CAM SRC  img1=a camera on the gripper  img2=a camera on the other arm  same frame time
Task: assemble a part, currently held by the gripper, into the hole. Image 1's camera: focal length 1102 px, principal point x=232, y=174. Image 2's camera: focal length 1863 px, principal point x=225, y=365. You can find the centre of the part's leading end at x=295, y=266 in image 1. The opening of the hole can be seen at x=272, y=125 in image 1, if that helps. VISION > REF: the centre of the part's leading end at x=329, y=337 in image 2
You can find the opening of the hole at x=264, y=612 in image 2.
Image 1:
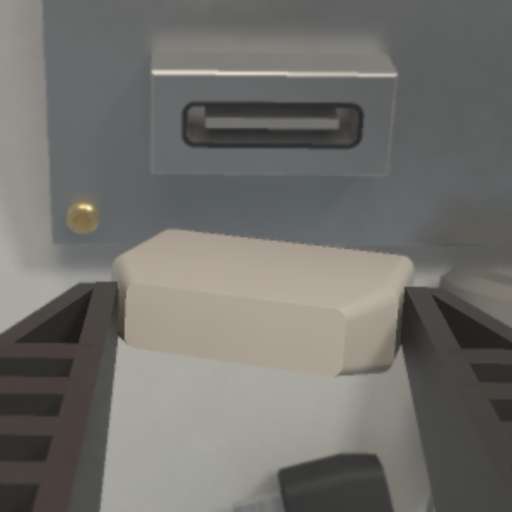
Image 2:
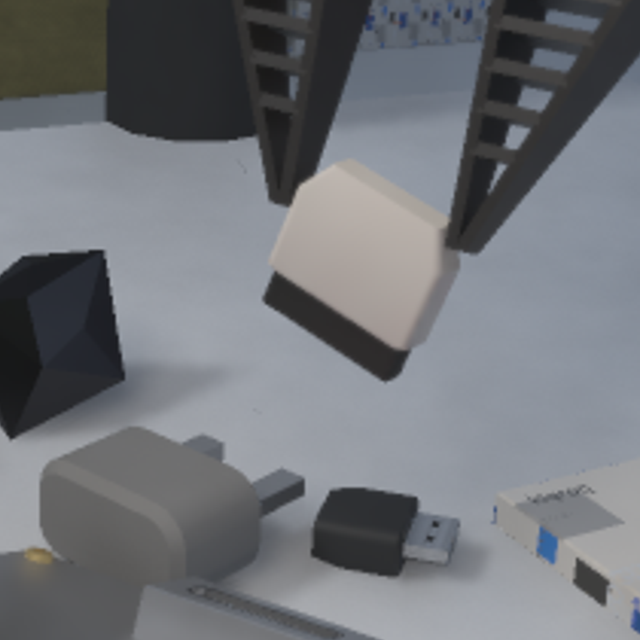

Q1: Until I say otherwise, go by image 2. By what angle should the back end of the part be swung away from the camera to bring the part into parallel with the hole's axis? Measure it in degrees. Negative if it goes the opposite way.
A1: 22
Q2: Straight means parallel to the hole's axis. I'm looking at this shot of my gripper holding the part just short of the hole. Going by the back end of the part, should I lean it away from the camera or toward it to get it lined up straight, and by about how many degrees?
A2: Away from the camera, 22°
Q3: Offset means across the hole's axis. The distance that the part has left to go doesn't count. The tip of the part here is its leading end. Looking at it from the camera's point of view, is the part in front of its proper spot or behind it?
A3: front
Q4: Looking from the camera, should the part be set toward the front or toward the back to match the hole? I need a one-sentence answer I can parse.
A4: It should be set toward the back.
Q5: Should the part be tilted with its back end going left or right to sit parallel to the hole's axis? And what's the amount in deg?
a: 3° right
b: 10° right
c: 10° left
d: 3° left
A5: c
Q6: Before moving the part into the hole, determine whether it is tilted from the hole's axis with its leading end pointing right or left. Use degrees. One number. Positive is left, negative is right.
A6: 10
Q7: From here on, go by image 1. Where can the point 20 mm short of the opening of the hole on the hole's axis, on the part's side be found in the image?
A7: x=284, y=180
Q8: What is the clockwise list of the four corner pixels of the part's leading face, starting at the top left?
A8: x=188, y=230, x=410, y=255, x=406, y=303, x=186, y=276
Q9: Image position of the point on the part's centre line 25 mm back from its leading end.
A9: x=237, y=323
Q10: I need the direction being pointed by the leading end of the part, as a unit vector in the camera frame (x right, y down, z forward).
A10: [0.26, -0.13, 0.96]
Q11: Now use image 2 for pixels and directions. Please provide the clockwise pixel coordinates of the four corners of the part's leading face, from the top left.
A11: x=259, y=300, x=276, y=293, x=401, y=375, x=385, y=384
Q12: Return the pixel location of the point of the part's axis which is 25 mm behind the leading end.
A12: x=388, y=204
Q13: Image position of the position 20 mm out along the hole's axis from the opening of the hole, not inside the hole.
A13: x=291, y=494
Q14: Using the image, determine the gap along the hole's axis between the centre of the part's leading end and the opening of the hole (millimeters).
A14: 47 mm
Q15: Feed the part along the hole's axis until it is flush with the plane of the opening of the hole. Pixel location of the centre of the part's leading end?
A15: x=266, y=615
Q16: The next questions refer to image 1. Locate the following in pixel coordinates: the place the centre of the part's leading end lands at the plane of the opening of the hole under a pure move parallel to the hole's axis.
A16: x=265, y=114
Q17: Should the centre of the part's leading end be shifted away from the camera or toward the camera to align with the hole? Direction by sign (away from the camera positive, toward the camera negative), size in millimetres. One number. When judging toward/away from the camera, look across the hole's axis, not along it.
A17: 2
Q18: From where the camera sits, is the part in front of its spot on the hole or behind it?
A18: in front
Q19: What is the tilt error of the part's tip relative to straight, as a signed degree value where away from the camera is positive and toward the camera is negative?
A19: +20°
